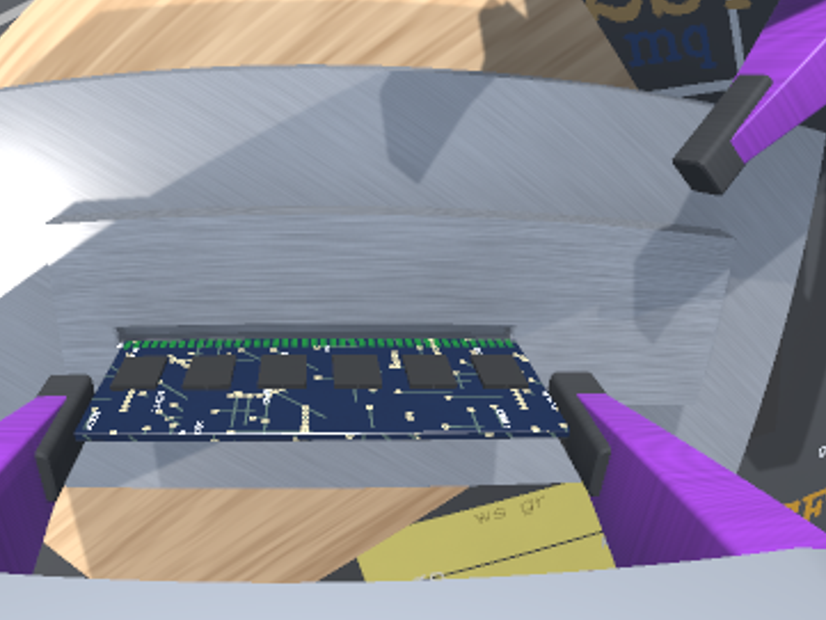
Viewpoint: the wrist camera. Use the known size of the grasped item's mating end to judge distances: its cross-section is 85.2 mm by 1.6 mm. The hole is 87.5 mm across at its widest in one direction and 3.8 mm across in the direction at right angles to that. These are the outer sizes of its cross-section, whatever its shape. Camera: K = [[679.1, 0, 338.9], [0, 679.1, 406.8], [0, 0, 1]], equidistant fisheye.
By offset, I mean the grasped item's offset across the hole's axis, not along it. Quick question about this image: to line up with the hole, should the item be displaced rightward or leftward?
It should be displaced leftward.
